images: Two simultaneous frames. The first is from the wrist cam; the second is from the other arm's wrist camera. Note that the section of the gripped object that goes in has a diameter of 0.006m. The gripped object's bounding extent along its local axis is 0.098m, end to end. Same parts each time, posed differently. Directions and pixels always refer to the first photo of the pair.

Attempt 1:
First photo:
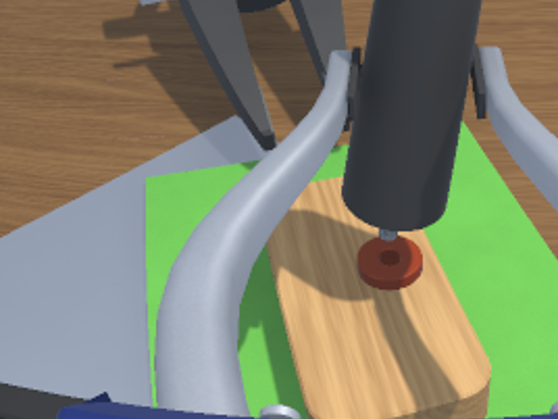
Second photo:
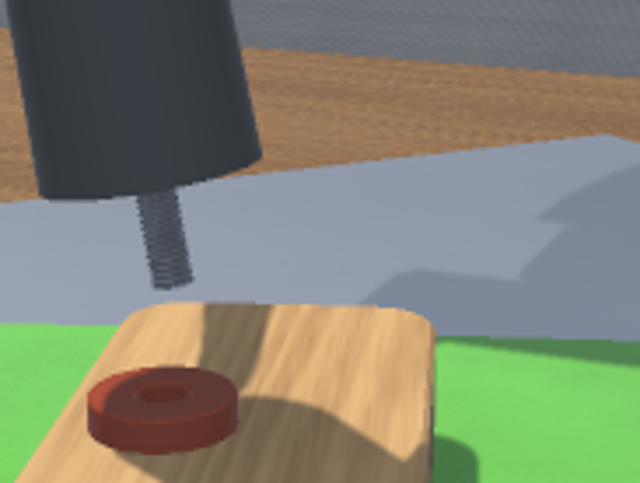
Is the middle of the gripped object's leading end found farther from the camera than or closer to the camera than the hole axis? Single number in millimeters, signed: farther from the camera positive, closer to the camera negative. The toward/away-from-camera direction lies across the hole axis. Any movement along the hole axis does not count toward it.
-4.4

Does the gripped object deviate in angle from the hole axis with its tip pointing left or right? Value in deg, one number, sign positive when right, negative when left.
-9.6

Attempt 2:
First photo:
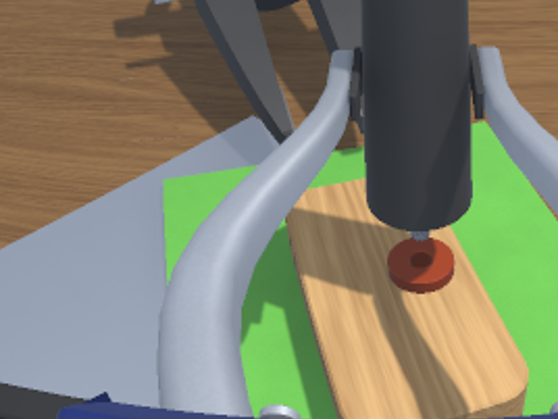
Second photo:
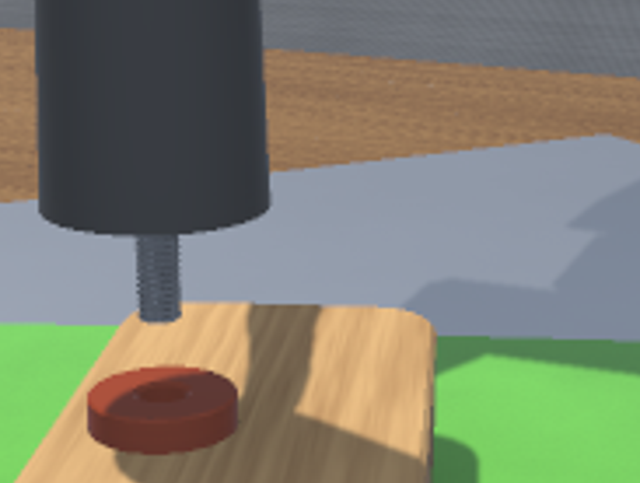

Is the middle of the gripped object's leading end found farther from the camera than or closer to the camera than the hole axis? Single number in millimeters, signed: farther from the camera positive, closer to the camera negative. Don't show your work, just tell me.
0.0

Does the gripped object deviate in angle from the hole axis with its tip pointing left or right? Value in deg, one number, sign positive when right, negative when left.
0.0

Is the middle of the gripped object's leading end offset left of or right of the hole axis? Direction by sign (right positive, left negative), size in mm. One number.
0.0

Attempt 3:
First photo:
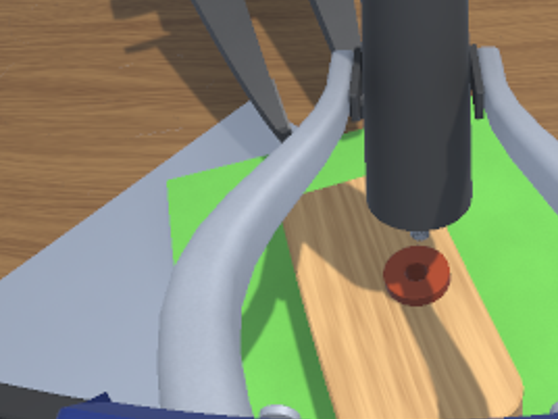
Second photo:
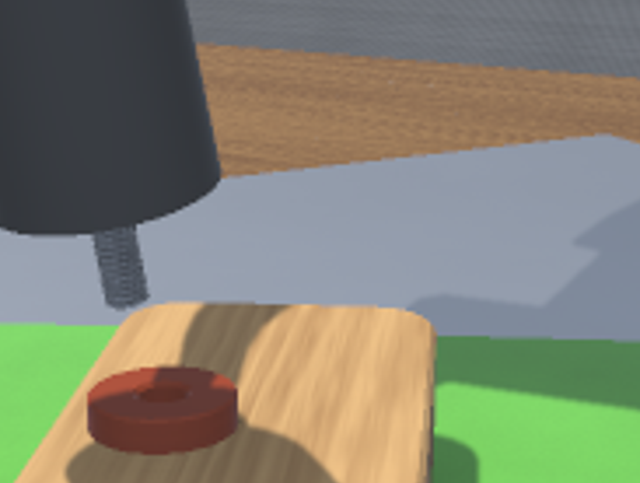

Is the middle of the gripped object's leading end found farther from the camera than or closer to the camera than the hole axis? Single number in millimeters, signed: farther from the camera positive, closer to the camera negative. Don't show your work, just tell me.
+3.4

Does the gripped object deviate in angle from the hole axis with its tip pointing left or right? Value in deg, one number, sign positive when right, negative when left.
-5.5

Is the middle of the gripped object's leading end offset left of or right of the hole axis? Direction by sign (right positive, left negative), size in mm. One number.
+3.1

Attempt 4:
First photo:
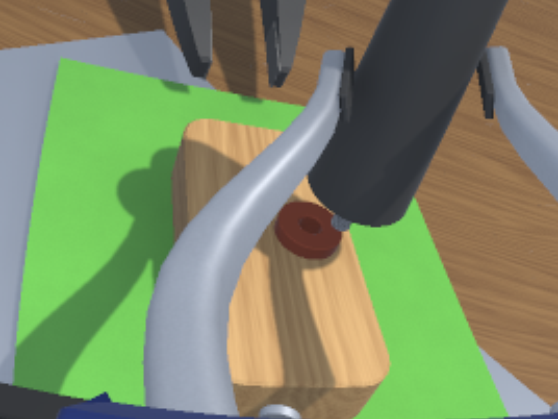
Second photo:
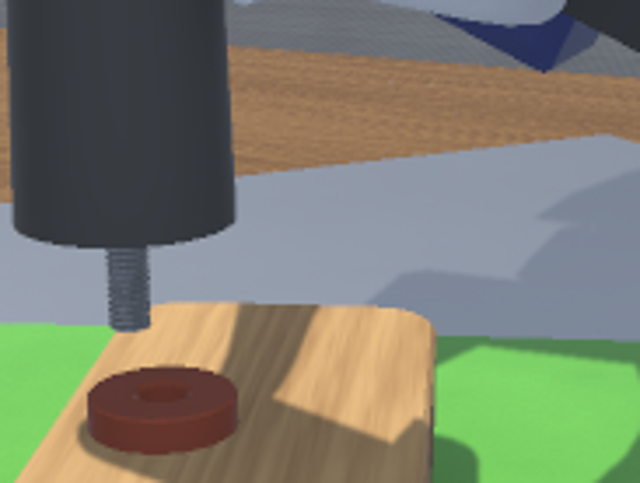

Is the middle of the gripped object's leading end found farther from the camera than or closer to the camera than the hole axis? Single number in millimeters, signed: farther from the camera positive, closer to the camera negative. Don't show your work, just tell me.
-2.7

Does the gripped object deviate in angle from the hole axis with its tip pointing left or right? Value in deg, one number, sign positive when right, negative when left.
0.0

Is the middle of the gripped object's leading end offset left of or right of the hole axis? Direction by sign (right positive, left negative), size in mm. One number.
+7.8

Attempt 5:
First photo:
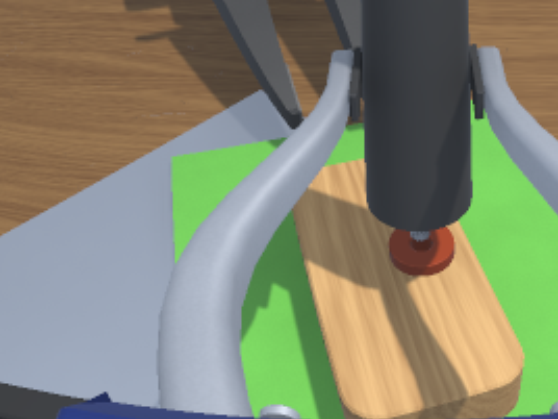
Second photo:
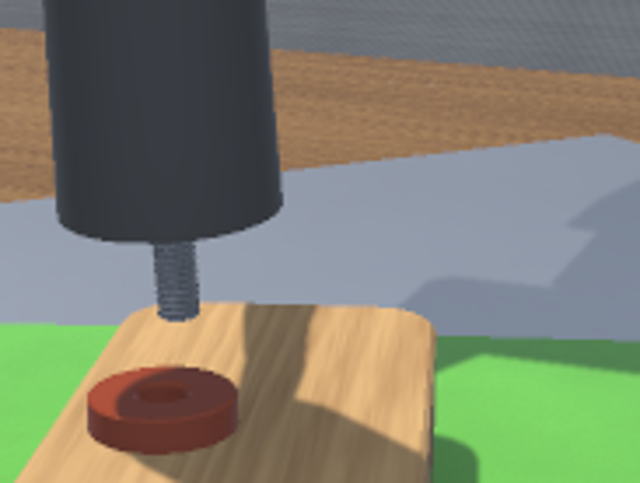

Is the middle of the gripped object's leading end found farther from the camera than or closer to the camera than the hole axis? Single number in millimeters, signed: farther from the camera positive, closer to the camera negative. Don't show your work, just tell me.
-5.3

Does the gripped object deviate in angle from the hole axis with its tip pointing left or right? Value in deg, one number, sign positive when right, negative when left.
-0.8

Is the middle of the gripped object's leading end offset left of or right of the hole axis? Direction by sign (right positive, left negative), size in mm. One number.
-0.3

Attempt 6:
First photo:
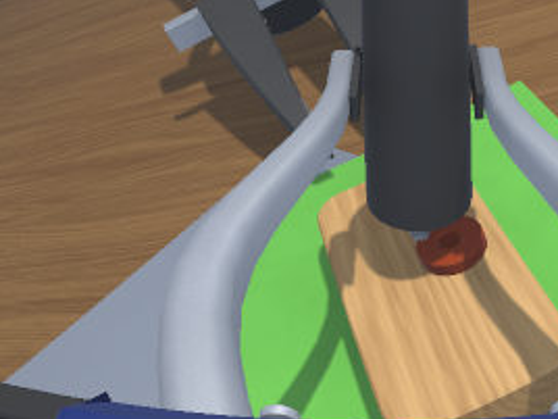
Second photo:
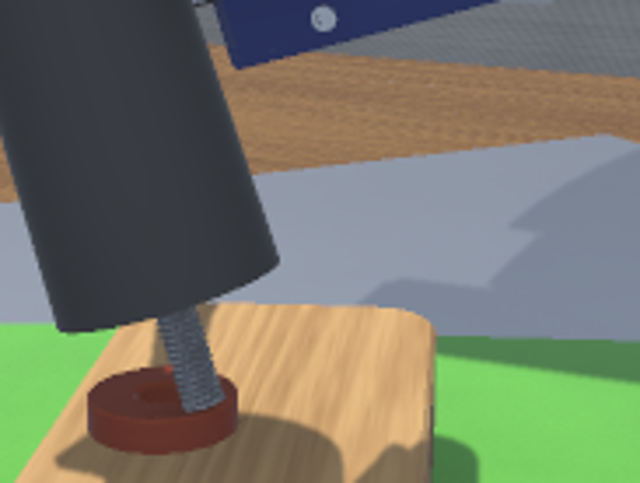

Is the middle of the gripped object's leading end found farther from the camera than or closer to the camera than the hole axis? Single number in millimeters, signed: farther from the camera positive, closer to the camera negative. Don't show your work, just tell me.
+5.9

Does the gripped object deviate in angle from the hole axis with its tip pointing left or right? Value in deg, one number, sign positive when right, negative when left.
-16.7

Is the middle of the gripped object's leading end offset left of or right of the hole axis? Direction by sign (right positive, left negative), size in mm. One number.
-7.1
